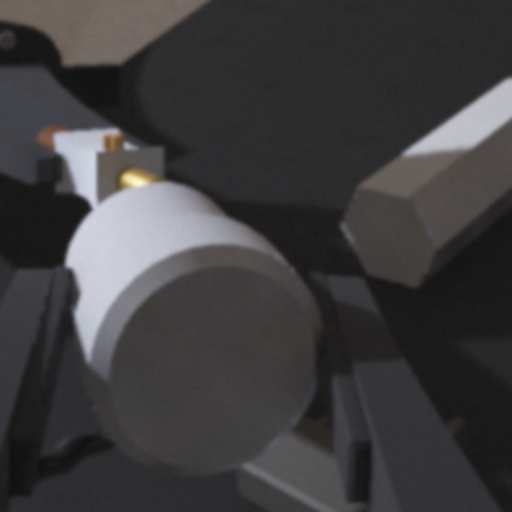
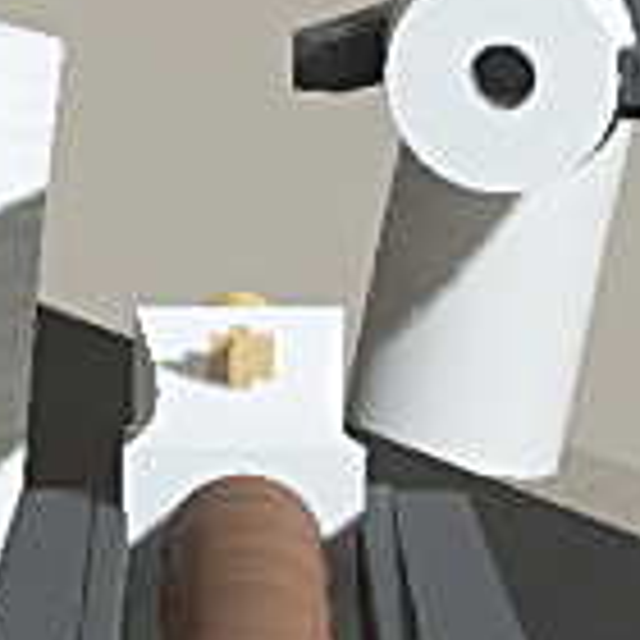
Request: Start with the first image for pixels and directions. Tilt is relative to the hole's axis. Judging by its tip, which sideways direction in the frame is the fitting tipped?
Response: Right

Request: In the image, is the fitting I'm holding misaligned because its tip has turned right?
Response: Yes

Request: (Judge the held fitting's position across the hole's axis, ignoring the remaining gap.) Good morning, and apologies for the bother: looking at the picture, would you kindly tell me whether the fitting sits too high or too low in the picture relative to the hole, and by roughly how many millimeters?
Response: Too low, by 11.1 mm

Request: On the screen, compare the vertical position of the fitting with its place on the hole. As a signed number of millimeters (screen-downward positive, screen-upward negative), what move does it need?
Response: -11.1 mm

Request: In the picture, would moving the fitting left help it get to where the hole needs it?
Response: Yes

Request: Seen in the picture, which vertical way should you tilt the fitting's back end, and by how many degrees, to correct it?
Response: Up, 7°

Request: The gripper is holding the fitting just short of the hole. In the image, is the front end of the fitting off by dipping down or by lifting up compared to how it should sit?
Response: up
